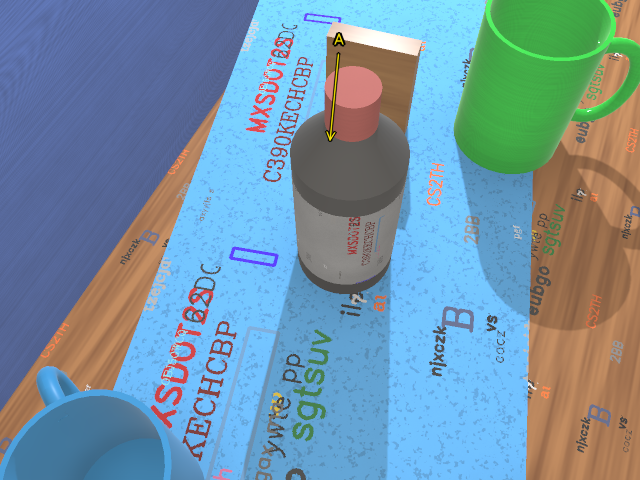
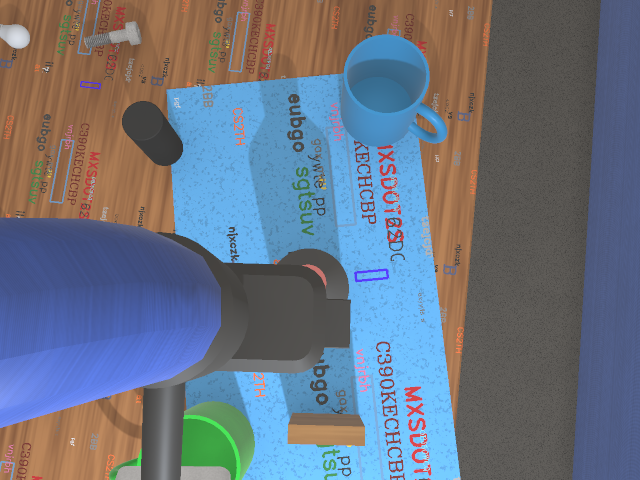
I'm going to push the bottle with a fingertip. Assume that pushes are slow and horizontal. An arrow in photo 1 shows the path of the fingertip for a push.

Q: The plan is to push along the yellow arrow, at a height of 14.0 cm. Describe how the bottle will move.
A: It starts to tip over.
